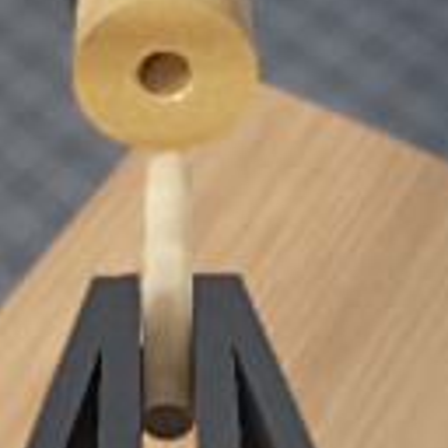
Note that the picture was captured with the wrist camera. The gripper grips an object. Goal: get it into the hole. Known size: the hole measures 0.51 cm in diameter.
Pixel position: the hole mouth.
(165,76)

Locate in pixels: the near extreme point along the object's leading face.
(169,154)

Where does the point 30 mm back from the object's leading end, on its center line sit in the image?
(167,382)

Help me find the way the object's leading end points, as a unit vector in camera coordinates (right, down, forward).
[0.00, -0.66, 0.75]

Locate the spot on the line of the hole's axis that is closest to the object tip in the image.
(165,81)

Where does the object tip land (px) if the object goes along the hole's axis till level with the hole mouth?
(170,166)

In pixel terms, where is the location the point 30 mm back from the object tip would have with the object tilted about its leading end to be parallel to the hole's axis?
(174,391)

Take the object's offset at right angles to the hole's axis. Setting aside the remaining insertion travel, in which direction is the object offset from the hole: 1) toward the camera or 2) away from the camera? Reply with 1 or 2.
2

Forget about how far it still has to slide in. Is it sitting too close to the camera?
No

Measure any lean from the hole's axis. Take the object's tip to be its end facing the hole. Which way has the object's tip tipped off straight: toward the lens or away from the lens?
Away from the lens, by 2°.

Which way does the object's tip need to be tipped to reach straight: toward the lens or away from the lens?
Toward the lens, by 2°.

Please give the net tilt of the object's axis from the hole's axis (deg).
2°
